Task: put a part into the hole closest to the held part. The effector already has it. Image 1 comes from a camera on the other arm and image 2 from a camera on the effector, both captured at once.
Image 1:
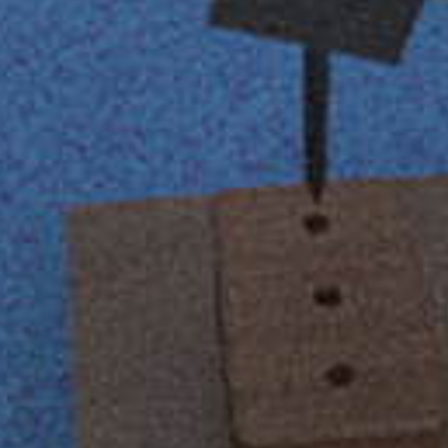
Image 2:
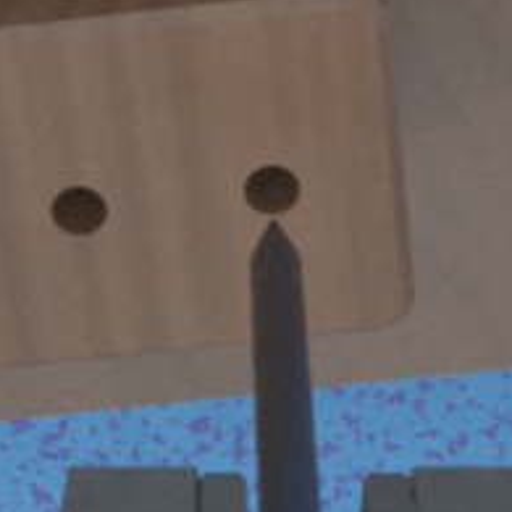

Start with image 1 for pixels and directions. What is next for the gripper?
It's lined up and straight, so push it straight in.
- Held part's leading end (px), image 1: [315, 203]
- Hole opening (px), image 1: [315, 223]
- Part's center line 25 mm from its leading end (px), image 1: [315, 56]
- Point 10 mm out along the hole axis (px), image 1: [315, 168]
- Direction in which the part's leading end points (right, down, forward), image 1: [-0.02, 0.71, 0.71]
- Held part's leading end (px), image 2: [273, 222]
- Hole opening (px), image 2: [272, 190]
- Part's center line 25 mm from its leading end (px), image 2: [288, 488]
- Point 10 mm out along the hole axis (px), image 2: [277, 277]
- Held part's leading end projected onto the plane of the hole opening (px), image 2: [271, 190]
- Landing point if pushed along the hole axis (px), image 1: [315, 224]
